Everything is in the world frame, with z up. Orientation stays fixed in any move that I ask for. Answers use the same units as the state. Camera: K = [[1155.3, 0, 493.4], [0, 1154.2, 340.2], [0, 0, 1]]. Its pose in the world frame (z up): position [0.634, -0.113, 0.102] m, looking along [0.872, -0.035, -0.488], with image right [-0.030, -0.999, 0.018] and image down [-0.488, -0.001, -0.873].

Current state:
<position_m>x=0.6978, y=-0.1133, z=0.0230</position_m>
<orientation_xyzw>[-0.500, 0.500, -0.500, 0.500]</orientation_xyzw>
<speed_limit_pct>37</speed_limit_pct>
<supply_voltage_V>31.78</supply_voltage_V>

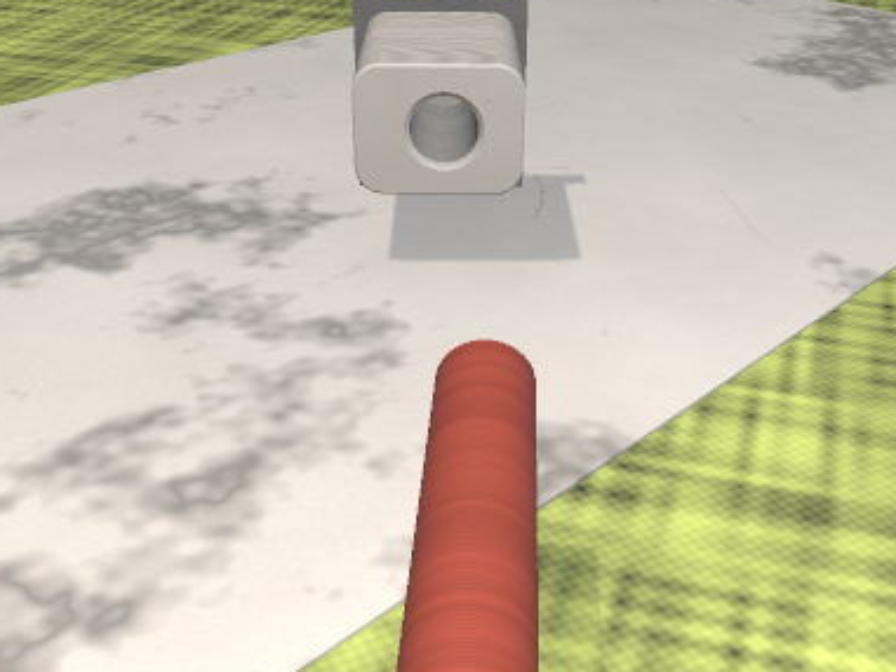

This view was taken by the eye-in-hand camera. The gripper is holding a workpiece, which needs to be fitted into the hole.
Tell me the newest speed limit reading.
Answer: 37%

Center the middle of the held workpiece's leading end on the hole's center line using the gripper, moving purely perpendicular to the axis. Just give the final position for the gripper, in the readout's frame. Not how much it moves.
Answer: x=0.6978, y=-0.1074, z=0.0260

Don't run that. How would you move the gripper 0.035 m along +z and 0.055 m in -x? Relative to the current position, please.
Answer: x=-0.0550, y=0.0000, z=0.0350
